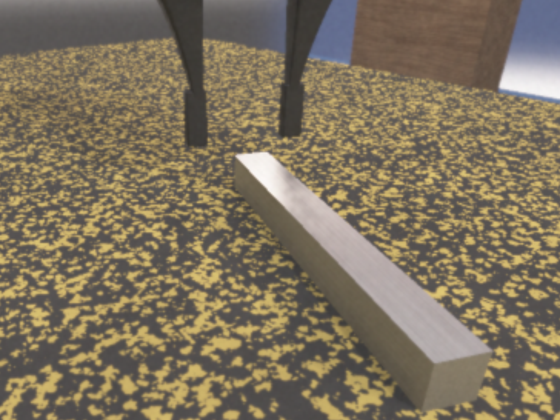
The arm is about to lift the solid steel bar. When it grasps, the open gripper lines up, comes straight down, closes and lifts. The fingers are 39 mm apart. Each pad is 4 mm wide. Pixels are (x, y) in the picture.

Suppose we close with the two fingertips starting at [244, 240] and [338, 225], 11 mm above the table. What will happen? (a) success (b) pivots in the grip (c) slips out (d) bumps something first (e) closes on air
a
